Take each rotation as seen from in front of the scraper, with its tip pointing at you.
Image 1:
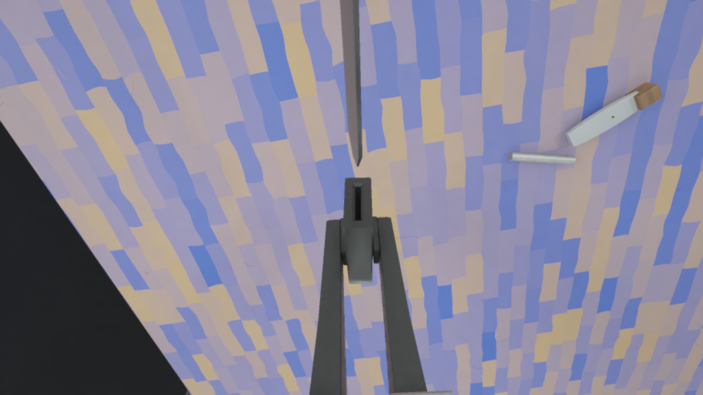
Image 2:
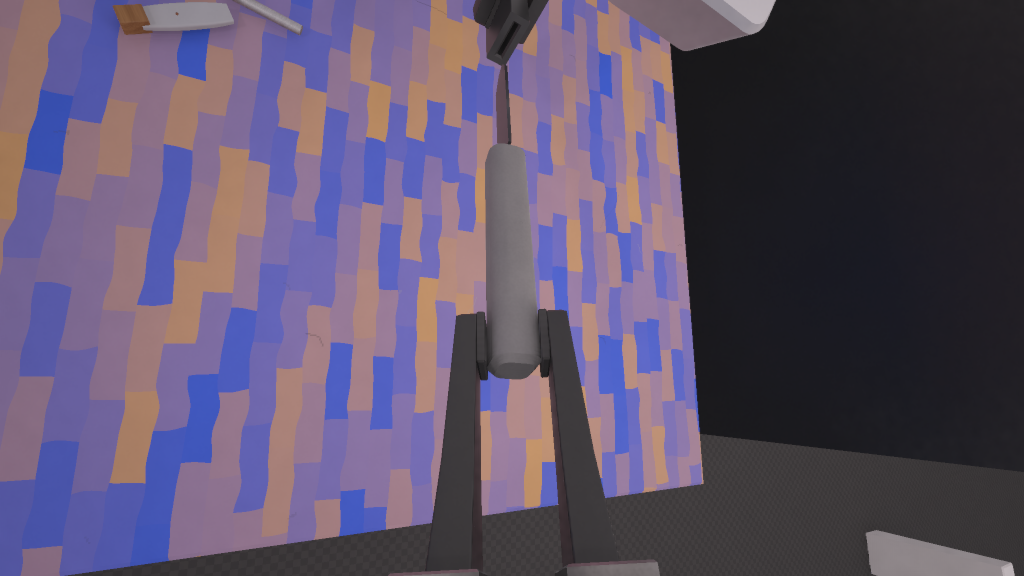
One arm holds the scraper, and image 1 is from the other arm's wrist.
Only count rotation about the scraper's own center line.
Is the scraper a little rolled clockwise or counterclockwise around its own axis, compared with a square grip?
counterclockwise

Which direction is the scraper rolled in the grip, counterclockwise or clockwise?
counterclockwise
